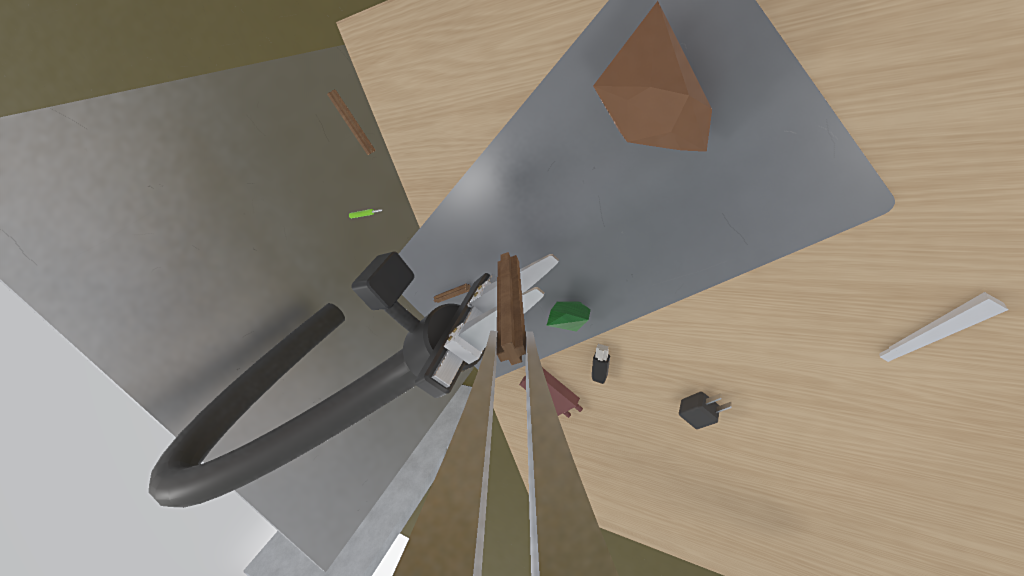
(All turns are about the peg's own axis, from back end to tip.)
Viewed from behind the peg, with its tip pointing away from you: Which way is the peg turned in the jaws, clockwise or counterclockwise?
counterclockwise

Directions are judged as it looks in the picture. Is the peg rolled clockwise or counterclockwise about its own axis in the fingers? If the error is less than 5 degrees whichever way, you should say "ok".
counterclockwise

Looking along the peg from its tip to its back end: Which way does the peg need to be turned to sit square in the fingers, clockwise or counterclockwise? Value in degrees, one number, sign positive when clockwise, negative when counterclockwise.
-23
